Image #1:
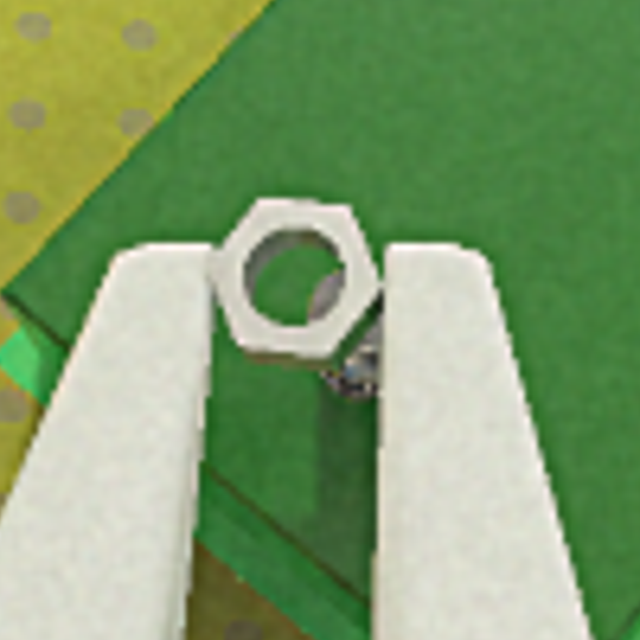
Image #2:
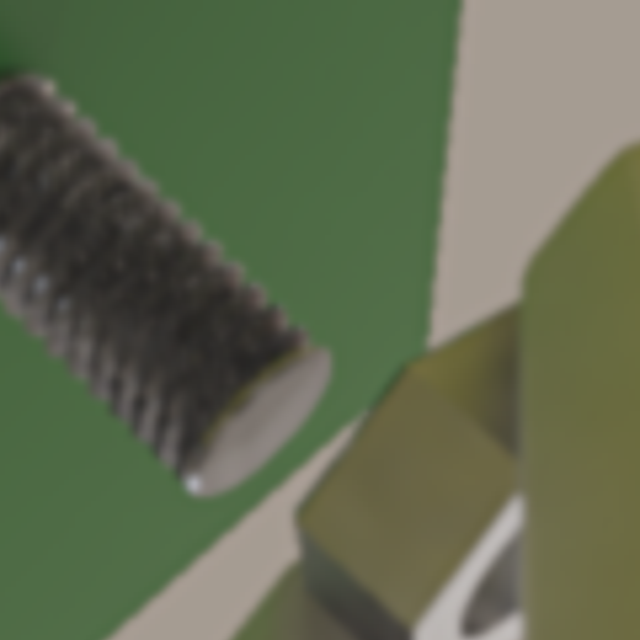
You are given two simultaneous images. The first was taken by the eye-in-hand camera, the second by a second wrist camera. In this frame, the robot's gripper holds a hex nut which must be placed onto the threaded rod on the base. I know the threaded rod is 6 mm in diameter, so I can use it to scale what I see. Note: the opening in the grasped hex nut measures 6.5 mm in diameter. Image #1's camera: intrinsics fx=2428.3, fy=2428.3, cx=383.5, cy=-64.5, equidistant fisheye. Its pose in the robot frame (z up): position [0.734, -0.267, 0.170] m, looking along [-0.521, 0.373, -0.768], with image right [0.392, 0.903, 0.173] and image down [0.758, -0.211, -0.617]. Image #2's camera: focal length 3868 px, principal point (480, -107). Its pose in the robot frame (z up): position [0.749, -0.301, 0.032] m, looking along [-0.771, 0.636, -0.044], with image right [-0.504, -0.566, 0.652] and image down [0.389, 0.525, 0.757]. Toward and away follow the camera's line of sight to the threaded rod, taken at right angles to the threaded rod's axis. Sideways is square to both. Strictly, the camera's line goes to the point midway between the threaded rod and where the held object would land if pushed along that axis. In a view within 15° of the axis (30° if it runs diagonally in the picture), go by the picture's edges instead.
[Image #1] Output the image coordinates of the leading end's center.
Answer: (304, 295)

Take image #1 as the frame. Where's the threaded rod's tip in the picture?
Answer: (352, 310)

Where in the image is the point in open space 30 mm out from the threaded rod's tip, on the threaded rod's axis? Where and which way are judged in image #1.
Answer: (325, 159)

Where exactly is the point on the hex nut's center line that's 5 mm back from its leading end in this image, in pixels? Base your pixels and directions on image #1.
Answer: (294, 276)

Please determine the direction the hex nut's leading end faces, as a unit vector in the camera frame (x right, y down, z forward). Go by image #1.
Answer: [0.09, 0.38, 0.92]

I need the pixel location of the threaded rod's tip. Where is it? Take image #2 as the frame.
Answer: (265, 426)

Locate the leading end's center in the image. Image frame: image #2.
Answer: (409, 440)

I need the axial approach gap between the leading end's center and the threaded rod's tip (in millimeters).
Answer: 3.8 mm

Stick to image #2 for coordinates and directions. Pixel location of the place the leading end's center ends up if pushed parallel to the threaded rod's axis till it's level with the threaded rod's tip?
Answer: (319, 353)

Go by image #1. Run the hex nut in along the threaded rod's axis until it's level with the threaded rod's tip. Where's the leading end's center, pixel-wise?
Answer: (308, 311)

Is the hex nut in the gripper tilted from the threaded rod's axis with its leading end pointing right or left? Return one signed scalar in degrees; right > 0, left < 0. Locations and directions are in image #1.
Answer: 3.5

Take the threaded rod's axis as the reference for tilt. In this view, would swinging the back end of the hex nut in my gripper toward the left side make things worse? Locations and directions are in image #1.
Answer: Yes

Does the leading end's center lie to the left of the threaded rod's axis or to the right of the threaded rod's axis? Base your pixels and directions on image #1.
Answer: Left

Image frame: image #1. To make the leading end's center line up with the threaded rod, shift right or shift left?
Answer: Right

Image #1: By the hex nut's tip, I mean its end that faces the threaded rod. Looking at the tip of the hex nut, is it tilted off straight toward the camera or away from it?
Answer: Away
